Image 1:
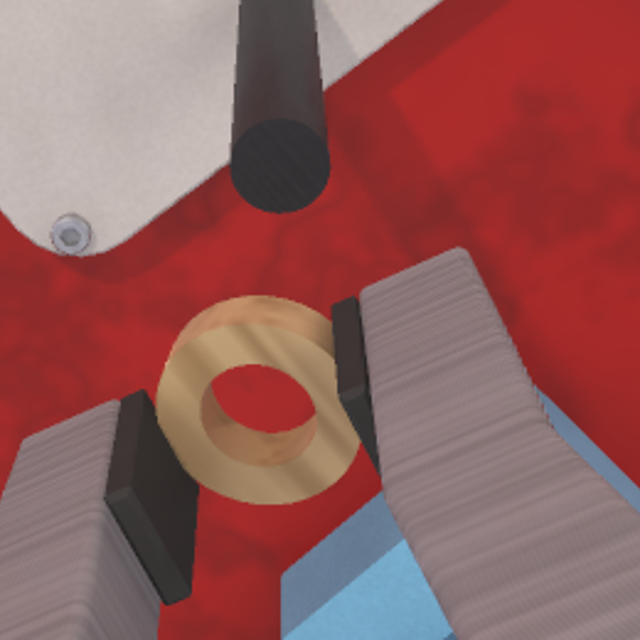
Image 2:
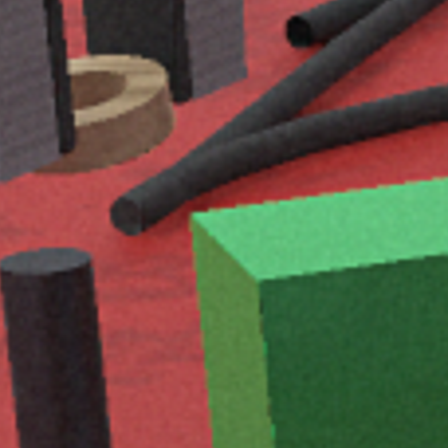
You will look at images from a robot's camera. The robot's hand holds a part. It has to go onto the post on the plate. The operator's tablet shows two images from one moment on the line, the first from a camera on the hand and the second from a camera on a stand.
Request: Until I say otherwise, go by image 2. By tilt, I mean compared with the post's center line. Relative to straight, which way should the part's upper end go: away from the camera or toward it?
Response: Its upper end should go away from the camera.

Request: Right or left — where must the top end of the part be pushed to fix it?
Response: It must be pushed to the right.

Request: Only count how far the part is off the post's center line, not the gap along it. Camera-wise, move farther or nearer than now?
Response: Farther

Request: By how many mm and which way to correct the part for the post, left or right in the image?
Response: 5.2 mm left

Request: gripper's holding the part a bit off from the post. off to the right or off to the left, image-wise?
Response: to the right
